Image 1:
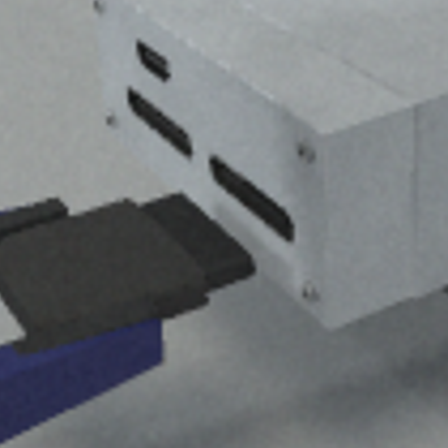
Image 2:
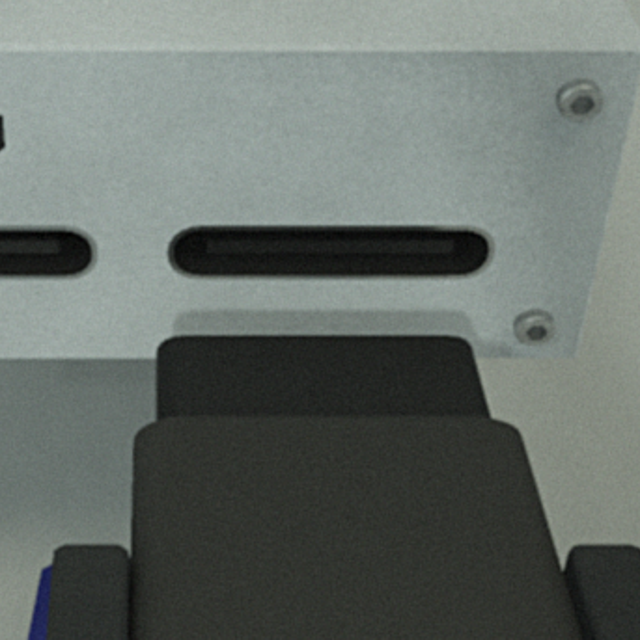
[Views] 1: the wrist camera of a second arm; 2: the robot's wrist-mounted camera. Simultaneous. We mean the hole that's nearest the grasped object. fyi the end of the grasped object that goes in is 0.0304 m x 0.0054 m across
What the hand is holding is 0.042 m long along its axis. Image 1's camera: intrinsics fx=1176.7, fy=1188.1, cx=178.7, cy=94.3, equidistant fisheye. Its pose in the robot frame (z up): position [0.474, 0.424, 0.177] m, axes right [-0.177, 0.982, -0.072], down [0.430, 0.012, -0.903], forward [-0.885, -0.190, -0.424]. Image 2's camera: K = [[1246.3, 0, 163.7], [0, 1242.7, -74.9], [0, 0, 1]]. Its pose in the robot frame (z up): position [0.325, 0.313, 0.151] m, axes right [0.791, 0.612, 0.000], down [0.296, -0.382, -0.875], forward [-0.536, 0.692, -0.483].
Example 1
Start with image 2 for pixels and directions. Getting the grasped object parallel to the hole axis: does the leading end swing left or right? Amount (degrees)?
0 degrees
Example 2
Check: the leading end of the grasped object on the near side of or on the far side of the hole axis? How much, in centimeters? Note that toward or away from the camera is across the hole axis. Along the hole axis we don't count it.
Far side, 0.61 cm
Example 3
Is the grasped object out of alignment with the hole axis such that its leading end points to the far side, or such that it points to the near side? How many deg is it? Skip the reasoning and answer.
0 degrees
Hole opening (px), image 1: (249, 196)
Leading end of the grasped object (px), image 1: (215, 232)
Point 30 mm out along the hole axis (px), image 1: (107, 244)
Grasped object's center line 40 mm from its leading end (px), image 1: (22, 297)
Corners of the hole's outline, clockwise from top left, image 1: (209, 151), (292, 217), (293, 246), (211, 177)
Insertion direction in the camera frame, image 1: [0.88, -0.25, 0.39]
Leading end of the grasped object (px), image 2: (313, 353)
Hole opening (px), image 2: (331, 252)
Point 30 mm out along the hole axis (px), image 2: (376, 528)
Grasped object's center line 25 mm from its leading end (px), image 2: (347, 602)
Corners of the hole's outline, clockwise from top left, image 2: (174, 229), (491, 229), (483, 275), (174, 275)
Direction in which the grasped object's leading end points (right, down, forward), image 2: [0.00, -0.48, 0.88]
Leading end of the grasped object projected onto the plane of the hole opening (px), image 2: (306, 301)
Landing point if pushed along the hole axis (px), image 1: (245, 221)
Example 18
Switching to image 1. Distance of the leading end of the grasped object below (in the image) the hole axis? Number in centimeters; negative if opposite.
0.43
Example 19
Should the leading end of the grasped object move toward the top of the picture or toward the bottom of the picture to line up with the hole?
Up
